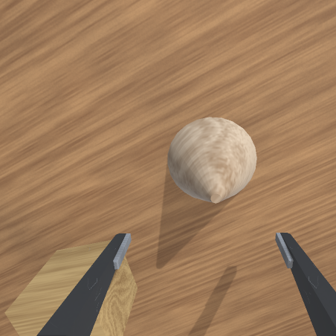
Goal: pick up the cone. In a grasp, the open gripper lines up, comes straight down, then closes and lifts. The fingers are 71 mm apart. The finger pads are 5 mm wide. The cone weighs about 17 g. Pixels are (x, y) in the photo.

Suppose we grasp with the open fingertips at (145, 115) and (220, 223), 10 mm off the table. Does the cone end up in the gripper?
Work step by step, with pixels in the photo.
Way in: clear.
The fingers overlap it by 14 mm from their tips.
They meet a corner or a slope.
That's too steep for friction to hold.
Answer: No.
